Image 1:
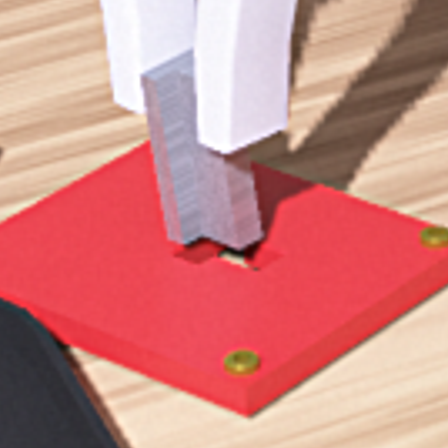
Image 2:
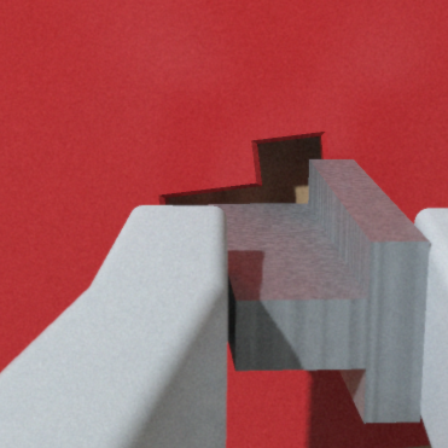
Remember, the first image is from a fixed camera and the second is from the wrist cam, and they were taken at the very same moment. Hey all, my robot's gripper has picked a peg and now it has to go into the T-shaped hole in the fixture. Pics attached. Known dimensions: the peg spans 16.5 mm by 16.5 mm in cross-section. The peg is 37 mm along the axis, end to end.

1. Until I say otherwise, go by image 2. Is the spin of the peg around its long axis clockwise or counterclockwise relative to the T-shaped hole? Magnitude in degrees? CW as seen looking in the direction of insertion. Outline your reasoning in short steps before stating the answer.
Across its tip, its midline runs from (208,231) to (351,229)
Matched to the T-shaped hole, that would run from (208,240) to (350,220)
So it's rolled about 8° clockwise
So: clockwise, 8°
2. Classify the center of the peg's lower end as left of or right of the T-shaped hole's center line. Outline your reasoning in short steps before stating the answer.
Tip at (279,230), T-shaped hole at (249,225)
Gap along the axis ≈ 2.2 mm
Pushed straight in, it lands at (279,224)
Its miss has a component of 29.6 px right
Scale that way ≈ 8.61 px/mm
Offset = 29.6 / 8.61 = 3.4 mm
So: right
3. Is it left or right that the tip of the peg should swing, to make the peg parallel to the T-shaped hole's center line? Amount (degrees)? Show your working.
Tip at (279,230)
30 mm back along its center line: (318,309)
If it were straight, that would be at (293,328)
The difference has a component of 26.8 px right
At about 10.91 px/mm, that's 26.8 / 10.91 = 2.5 mm
Its back end leans asin(2.5 / 30) = 5° that way, so its tip points left
So: right, 5°
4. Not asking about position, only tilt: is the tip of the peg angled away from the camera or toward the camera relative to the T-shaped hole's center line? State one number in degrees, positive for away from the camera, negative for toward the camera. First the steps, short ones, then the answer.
Tip at (279,230)
30 mm back along its center line: (318,309)
If it were straight, that would be at (293,328)
The difference has a component of 16.3 px toward the camera
At about 10.13 px/mm, that's 16.3 / 10.13 = 1.6 mm
Its back end leans asin(1.6 / 30) = 3° that way, so its tip points away from the camera
So: 3
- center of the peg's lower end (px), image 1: (224,232)
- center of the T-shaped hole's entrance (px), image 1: (236,247)
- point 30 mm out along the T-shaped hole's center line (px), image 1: (228,115)
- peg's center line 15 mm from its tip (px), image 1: (213,167)
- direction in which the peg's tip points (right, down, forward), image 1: [0.13, 0.91, 0.38]
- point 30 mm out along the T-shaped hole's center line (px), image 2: (255,320)
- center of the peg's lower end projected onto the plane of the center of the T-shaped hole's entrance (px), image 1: (224,242)
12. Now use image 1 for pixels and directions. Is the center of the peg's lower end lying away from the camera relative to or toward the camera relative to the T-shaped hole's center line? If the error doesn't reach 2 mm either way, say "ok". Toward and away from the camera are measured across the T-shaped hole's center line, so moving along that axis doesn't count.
away
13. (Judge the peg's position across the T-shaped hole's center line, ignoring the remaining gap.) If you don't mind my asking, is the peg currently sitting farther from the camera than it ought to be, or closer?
farther
